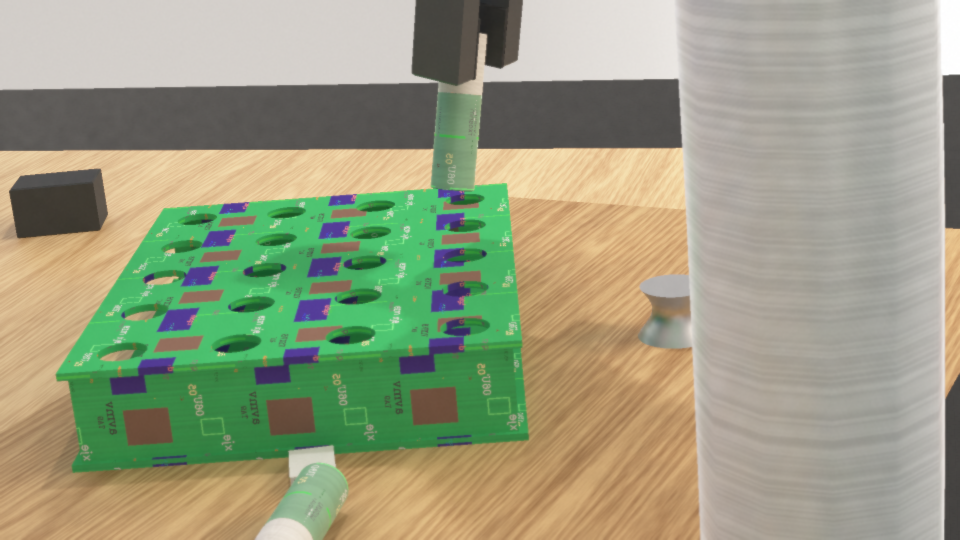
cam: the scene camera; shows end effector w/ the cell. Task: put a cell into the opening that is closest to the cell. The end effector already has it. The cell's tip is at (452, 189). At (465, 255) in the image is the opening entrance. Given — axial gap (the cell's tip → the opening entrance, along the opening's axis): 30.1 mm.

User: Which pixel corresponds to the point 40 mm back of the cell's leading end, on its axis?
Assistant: (460, 93)
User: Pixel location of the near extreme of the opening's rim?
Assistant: (465, 262)
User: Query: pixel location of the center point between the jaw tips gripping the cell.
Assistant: (465, 68)
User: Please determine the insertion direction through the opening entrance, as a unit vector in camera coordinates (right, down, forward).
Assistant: [0.07, 0.94, 0.32]
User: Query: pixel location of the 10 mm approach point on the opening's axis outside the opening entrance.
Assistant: (463, 232)
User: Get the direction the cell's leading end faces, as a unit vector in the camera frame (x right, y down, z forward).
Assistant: [-0.08, 0.99, 0.10]
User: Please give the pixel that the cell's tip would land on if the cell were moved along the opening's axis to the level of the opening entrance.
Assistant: (457, 258)
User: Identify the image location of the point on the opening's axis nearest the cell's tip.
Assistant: (459, 187)
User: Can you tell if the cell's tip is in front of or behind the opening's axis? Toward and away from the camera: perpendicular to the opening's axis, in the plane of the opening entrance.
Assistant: In front
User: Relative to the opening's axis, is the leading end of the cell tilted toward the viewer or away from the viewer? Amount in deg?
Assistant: Toward, 13°
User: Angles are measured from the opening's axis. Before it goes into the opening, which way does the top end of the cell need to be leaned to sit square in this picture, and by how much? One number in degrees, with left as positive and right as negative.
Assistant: 9°
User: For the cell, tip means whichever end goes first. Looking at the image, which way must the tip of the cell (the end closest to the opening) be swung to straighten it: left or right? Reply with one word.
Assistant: right
